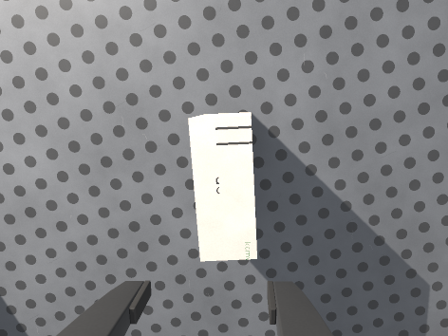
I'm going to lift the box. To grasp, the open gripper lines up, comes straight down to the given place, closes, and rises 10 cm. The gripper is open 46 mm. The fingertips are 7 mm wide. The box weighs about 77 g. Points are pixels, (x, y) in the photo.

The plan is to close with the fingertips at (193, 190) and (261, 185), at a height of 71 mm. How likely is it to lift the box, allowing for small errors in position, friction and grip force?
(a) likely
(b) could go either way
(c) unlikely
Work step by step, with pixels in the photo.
Way in: clear.
The fingers overlap it by 12 mm from their tips.
Width at the pads: 38 mm
Once gripped, the pads press on it head-on.
Weight: about 77 g
Center of mass: (228, 178), 2 mm horizontally from the middle of where it's gripped
The pads can hold that.
Answer: a
